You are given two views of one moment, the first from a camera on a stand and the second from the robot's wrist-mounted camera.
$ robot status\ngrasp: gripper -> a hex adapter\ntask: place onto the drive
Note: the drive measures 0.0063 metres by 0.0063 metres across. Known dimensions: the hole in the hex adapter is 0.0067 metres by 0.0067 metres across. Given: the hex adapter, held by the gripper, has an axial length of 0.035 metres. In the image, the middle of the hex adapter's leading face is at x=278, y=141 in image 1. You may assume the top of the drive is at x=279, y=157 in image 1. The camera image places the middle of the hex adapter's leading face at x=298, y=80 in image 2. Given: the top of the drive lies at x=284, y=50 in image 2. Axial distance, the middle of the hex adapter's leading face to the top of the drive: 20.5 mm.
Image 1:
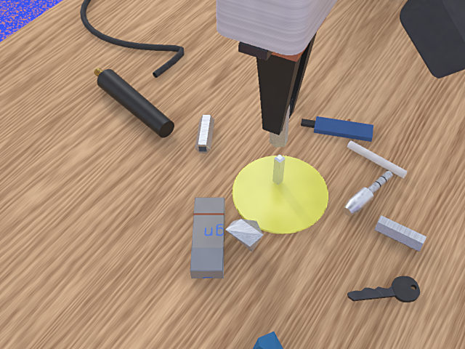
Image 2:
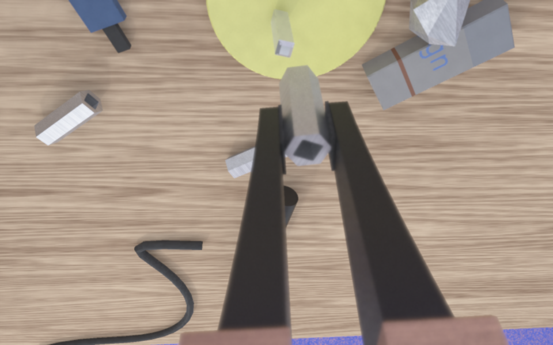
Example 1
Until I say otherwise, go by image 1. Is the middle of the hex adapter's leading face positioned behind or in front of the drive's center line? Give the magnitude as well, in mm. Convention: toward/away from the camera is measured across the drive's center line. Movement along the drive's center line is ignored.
in front, 2.5 mm

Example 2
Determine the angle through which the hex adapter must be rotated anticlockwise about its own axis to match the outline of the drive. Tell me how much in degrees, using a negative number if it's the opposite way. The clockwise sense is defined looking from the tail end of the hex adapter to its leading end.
9
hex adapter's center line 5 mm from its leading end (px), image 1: x=278, y=136
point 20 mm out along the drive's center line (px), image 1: x=281, y=139
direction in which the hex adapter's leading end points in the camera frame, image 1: [0.04, 0.65, 0.76]
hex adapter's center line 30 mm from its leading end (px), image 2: x=306, y=138
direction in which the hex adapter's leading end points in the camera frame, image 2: [-0.03, -0.73, 0.68]
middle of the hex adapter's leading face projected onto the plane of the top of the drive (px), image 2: x=292, y=52
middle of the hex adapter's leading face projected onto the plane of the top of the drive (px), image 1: x=277, y=159

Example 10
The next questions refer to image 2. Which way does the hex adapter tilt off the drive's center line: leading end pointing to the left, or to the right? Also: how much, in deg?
right, 2°

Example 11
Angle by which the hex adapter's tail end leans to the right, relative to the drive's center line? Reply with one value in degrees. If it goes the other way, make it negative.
-2

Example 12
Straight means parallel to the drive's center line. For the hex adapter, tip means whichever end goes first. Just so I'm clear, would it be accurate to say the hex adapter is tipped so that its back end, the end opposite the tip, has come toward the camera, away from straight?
No
